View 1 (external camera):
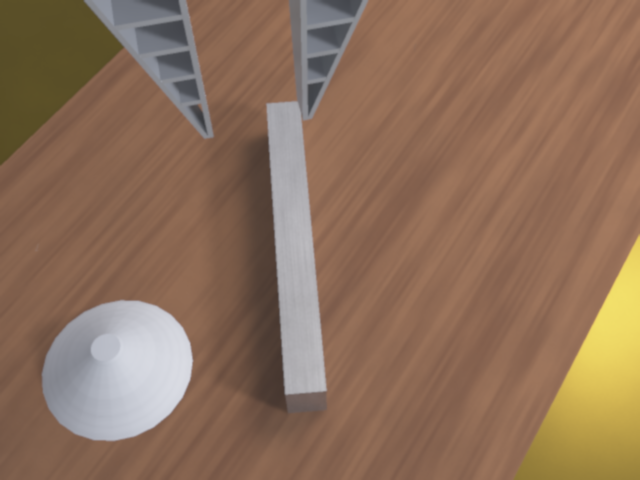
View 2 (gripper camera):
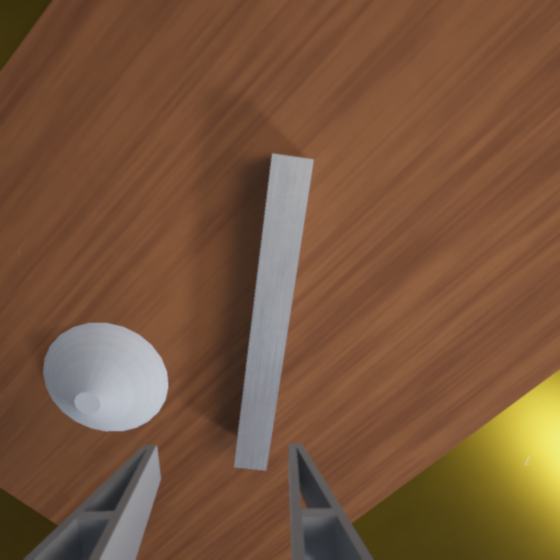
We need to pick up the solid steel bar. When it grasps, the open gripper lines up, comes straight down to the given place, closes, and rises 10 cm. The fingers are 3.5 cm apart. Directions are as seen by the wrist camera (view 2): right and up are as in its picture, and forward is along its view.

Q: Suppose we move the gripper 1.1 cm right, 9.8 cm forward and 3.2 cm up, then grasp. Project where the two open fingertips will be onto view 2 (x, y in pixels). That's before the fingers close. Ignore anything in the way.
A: (238, 312) and (305, 311)

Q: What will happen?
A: It's held firmly, and lifts cleanly.
